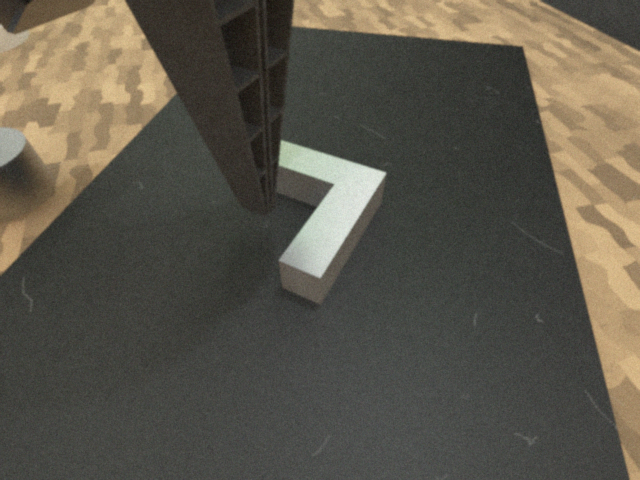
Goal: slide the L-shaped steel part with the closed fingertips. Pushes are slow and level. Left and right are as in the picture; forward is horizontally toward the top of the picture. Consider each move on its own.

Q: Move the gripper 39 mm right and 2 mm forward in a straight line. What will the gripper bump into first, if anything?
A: The L-shaped steel part

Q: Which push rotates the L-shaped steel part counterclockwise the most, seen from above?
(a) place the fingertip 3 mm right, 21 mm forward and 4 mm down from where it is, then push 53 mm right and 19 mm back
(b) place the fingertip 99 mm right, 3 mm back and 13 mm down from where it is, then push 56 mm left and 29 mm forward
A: (b)

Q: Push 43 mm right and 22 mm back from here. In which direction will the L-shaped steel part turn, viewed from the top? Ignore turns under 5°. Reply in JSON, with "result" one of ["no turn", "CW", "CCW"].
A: {"result": "CCW"}
